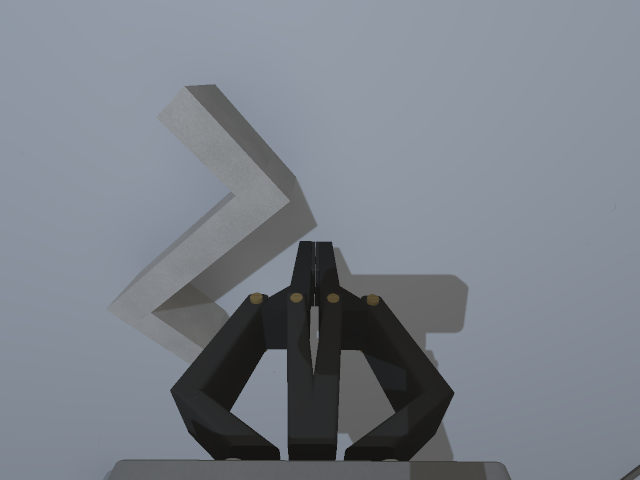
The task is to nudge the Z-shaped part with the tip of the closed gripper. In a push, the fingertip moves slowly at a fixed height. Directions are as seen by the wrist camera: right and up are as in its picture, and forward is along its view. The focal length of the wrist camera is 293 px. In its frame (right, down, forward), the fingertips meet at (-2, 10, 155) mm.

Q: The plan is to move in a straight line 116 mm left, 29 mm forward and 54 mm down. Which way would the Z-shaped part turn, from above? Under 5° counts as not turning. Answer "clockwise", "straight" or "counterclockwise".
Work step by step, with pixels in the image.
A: The push goes from (315, 259) to (132, 342).
In the image, it goes mostly left.
The center of mass is at (201, 242).
The push's line passes below the center of mass.
Pushing left, below the center of mass, turns it clockwise.
Answer: clockwise

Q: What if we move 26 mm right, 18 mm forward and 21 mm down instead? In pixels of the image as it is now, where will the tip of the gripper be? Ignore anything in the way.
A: (359, 293)

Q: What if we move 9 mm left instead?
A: (298, 259)
